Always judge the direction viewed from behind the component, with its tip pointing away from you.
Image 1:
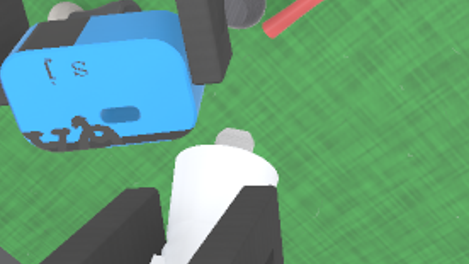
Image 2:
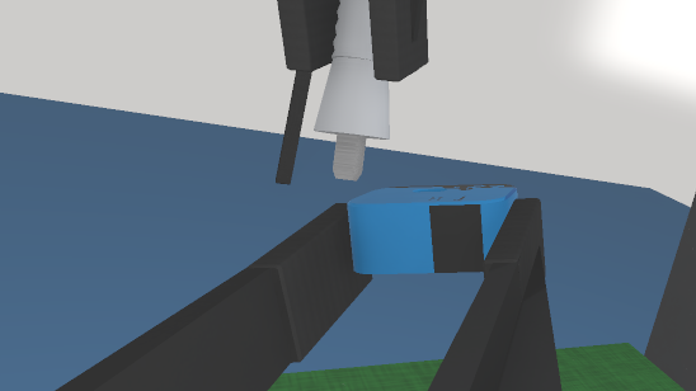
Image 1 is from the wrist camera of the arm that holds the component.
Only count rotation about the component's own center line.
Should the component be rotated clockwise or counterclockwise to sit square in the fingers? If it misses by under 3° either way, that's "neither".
counterclockwise
